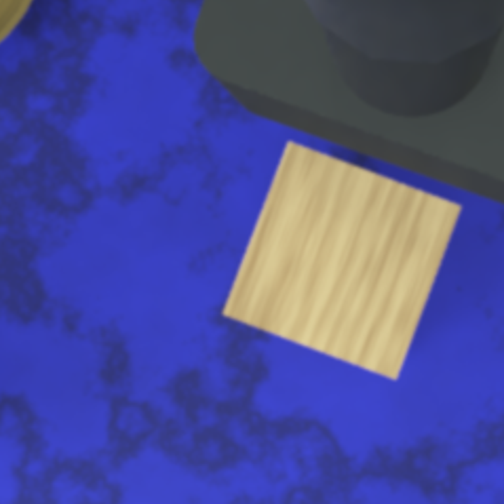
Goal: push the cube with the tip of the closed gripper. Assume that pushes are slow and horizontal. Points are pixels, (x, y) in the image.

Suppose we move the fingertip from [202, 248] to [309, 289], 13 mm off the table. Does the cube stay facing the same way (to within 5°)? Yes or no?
No
